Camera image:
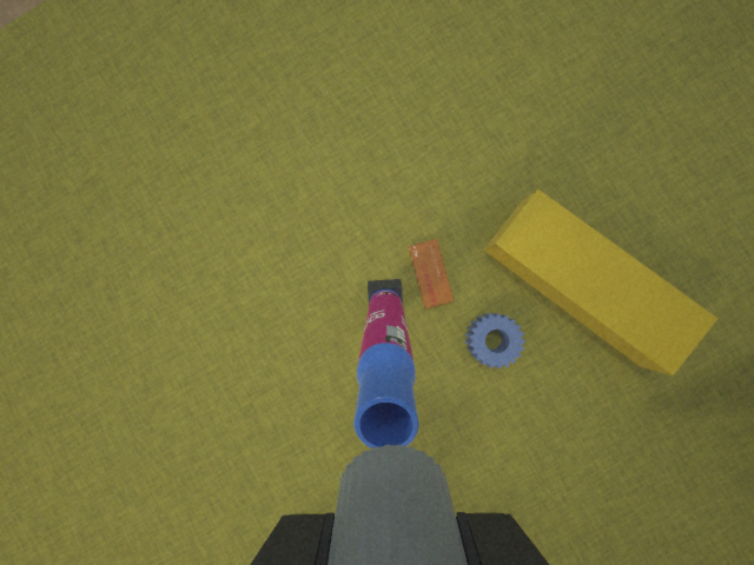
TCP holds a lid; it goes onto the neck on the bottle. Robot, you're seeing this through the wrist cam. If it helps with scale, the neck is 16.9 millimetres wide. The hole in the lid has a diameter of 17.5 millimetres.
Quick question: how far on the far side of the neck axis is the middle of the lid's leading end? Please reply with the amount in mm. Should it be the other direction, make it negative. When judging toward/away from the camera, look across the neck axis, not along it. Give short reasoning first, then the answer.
Leading end at (393, 488), neck at (386, 425)
Gap along the axis ≈ 17.1 mm
Pushed straight on, it lands at (391, 428)
Its miss has a component of 2.4 px farther from the camera
Scale that way ≈ 3.28 px/mm
Offset = 2.4 / 3.28 = 0.7 mm
Final answer: 0.7
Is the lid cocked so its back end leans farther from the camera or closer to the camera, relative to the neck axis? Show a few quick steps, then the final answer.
Leading end at (393, 488)
10 mm back along its center line: (395, 544)
If it were straight, that would be at (394, 543)
The difference has a component of 1.4 px farther from the camera
At about 4.51 px/mm, that's 1.4 / 4.51 = 0.3 mm
Its back end leans asin(0.3 / 10) = 2° that way, so its leading end points closer to the camera
Final answer: Farther
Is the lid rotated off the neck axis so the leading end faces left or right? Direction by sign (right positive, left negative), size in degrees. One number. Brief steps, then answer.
Leading end at (393, 488)
10 mm back along its center line: (395, 544)
If it were straight, that would be at (394, 543)
The difference has a component of 1.1 px right
At about 5.96 px/mm, that's 1.1 / 5.96 = 0.2 mm
Its back end leans asin(0.2 / 10) = 1° that way, so its leading end points left
Final answer: -1
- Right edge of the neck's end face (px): (418, 425)
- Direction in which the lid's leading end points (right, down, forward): [0.02, -0.27, 0.96]
